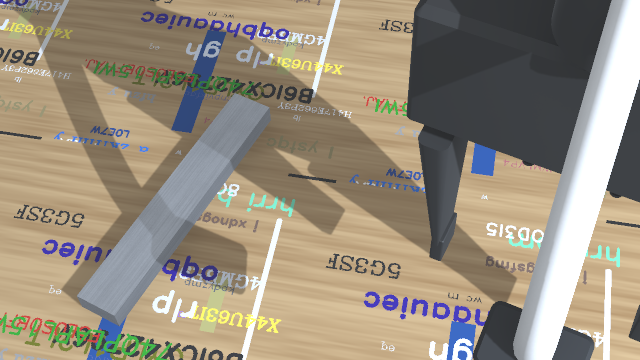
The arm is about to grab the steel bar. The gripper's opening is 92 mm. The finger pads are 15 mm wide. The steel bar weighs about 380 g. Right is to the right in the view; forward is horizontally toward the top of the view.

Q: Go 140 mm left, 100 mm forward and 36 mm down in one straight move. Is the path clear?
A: Yes.
